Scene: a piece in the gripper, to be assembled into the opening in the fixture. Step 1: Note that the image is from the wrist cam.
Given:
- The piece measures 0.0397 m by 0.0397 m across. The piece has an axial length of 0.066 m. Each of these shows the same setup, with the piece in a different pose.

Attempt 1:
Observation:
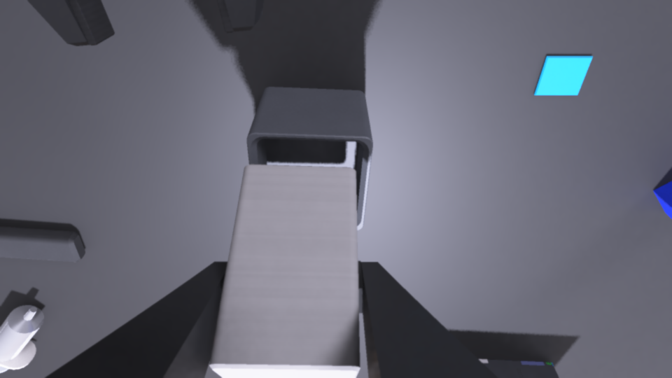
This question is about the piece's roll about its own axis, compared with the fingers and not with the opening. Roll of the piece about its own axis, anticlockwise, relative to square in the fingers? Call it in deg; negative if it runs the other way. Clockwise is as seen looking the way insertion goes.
-1
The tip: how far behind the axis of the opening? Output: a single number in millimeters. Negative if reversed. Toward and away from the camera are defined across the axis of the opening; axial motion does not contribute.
0
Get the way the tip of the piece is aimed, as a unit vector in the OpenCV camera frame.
[0.01, -0.83, 0.56]

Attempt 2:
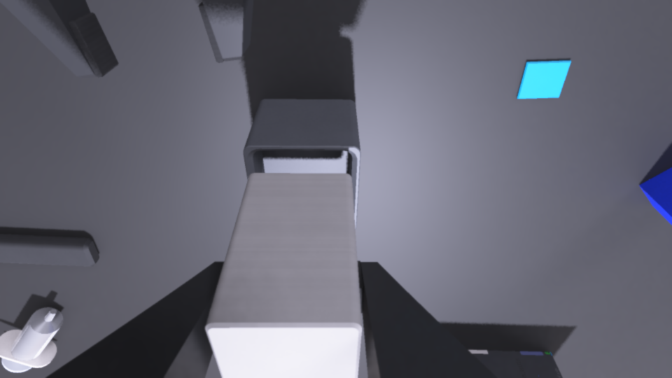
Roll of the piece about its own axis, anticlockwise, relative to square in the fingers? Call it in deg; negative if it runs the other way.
0
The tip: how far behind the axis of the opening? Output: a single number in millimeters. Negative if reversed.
0
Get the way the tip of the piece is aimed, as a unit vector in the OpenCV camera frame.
[-0.01, -0.61, 0.79]

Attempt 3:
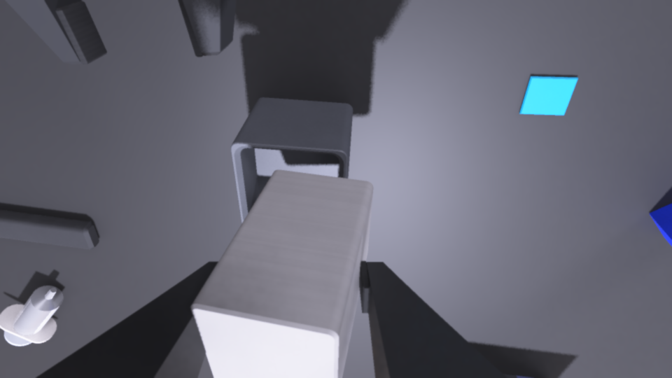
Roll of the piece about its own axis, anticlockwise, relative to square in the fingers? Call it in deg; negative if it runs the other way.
0
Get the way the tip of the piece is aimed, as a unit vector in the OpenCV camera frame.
[0.20, -0.58, 0.79]

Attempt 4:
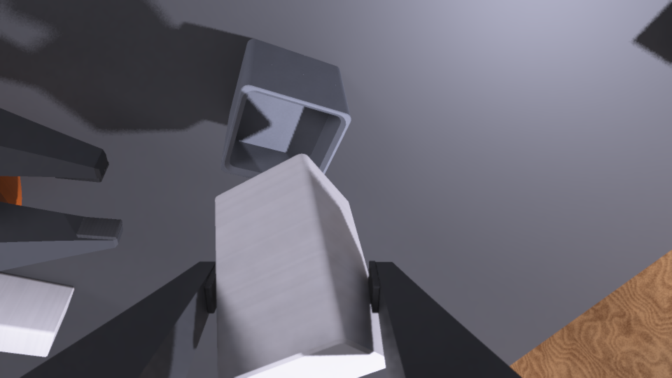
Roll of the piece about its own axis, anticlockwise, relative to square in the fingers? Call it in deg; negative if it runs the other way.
27
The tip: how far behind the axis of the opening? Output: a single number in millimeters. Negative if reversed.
4
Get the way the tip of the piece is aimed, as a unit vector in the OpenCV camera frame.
[-0.20, -0.77, 0.61]

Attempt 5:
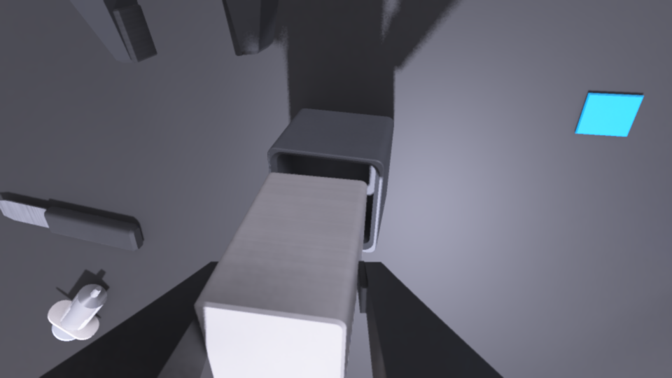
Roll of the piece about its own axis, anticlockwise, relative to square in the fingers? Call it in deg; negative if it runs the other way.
0
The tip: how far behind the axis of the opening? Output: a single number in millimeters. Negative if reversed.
2
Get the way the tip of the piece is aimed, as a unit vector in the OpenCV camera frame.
[0.14, -0.55, 0.82]

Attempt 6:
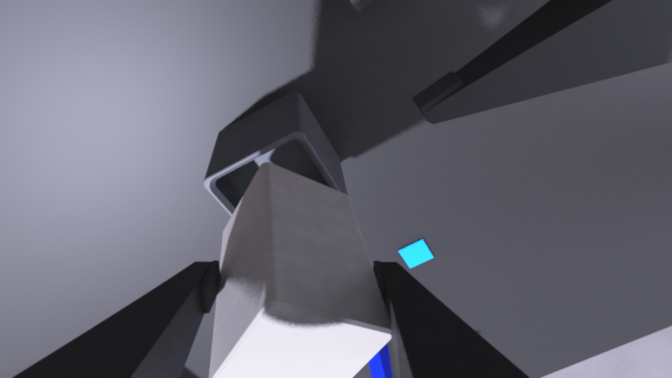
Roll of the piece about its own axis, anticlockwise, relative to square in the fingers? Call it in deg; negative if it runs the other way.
-31
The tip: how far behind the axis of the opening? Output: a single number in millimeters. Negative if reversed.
1
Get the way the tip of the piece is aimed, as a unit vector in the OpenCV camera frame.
[-0.17, -0.57, 0.80]

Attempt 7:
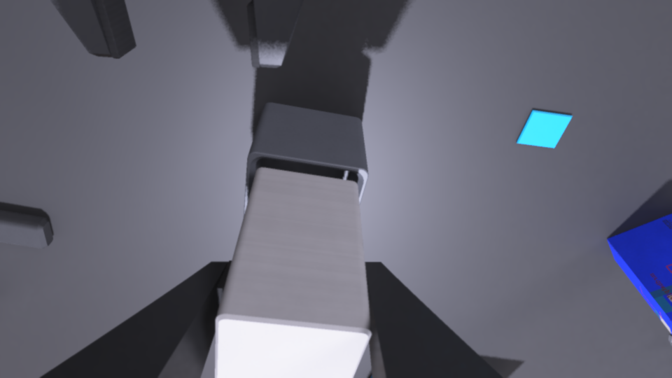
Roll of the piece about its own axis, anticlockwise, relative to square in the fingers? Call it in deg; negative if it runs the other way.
-10
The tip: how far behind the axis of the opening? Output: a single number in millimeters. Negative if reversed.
0
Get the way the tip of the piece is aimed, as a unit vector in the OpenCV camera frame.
[-0.01, -0.60, 0.80]

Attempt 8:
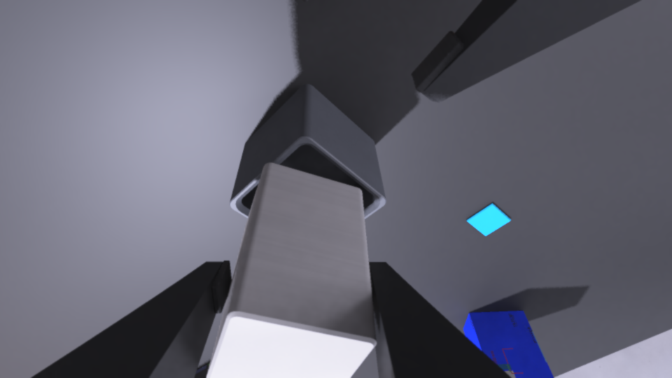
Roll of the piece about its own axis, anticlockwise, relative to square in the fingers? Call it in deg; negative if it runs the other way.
-20
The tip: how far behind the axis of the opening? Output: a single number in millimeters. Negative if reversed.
3
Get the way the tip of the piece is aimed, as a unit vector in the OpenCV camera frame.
[-0.01, -0.61, 0.79]
